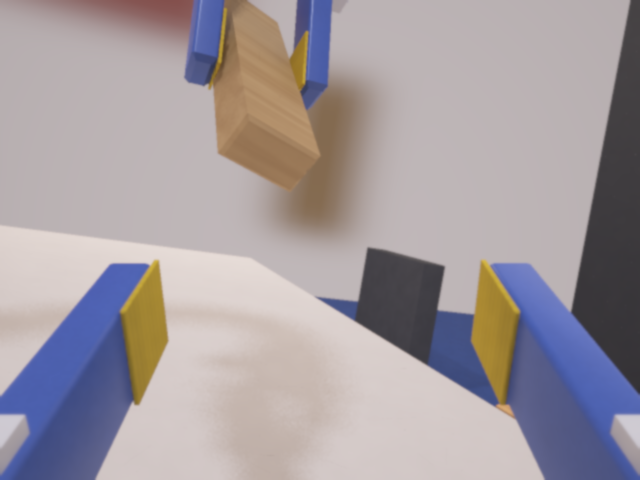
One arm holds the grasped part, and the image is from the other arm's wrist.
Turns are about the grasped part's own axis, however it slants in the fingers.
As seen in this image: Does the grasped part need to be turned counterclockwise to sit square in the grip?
Yes
